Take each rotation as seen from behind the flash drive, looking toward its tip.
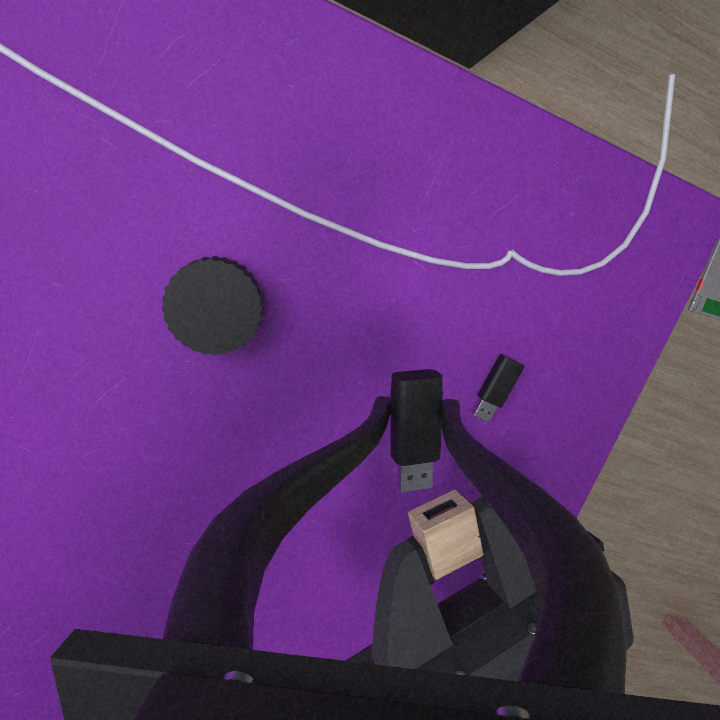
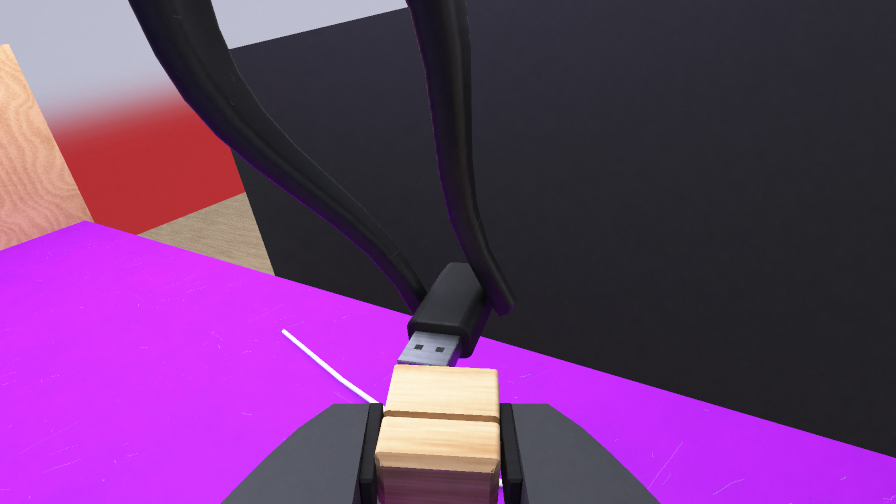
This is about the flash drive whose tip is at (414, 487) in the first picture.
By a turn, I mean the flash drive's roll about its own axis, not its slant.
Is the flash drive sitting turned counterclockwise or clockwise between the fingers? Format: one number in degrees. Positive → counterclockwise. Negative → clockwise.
+24
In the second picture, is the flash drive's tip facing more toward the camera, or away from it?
Toward
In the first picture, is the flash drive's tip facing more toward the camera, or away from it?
Away
